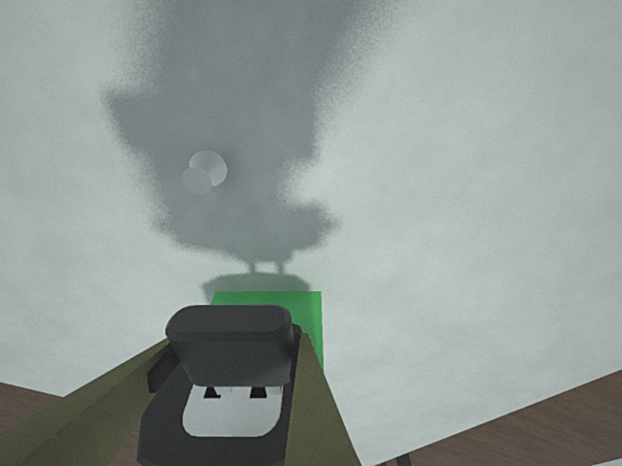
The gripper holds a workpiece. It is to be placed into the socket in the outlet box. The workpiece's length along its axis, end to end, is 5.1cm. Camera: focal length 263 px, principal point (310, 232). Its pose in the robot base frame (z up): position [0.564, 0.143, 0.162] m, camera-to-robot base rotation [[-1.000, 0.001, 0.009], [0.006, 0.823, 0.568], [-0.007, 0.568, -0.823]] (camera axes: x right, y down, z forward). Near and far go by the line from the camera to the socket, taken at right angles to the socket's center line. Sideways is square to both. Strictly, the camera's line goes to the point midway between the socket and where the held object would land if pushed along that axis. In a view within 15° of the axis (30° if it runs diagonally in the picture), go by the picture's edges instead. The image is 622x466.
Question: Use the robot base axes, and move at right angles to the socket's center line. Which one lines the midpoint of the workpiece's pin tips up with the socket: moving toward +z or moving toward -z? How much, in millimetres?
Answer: -z, 4 mm
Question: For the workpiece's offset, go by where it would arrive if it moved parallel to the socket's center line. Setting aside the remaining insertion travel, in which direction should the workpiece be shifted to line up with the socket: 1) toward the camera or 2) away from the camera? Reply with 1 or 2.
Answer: 2
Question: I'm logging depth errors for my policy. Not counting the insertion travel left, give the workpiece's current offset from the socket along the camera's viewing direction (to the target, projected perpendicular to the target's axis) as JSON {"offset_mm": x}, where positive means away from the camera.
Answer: {"offset_mm": -8}
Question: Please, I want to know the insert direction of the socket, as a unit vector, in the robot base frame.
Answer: [-0.01, 1.00, 0.00]
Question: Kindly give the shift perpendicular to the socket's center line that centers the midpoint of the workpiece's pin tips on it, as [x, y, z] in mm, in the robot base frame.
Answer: [8.9, 0.1, -3.8]
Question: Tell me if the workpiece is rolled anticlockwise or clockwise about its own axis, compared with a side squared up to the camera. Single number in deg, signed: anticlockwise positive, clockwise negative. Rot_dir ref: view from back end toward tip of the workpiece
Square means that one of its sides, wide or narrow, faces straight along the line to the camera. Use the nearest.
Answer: -27
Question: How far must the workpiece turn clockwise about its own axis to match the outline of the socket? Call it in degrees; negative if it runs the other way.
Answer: 0
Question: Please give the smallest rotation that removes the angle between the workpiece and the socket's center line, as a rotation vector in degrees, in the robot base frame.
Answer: [0, 0, 0]
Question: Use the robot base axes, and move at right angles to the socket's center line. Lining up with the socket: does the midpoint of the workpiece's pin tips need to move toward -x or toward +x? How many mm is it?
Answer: +x, 9 mm
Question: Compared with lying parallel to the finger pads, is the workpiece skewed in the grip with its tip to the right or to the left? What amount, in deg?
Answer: 0 degrees
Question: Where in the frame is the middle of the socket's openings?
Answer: (236, 391)
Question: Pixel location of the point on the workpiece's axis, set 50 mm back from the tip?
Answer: (228, 318)
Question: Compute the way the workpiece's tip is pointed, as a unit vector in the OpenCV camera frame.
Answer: [0.02, 0.82, 0.56]
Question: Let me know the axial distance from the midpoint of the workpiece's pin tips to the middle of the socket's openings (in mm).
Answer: 10 mm
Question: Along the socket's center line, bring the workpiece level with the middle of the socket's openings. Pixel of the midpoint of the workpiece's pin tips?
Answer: (253, 400)
